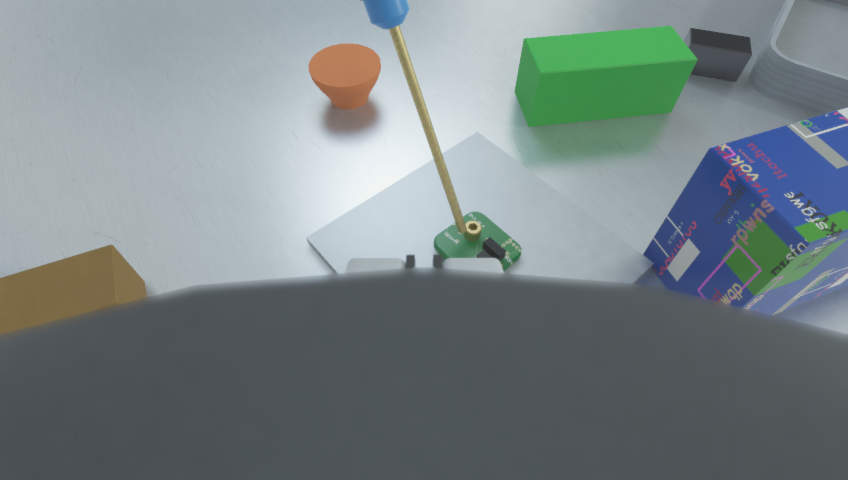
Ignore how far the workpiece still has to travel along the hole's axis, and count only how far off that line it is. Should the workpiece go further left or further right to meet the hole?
right
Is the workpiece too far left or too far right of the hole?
left
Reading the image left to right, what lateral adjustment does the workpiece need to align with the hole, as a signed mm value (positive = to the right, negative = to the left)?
+3.7 mm
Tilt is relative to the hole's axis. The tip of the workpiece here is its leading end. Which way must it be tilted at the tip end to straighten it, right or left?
left
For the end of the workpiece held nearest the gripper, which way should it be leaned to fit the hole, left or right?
right
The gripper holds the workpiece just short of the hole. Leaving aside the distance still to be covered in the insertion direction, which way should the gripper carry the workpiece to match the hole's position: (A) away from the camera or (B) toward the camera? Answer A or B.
A
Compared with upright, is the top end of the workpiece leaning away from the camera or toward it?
away
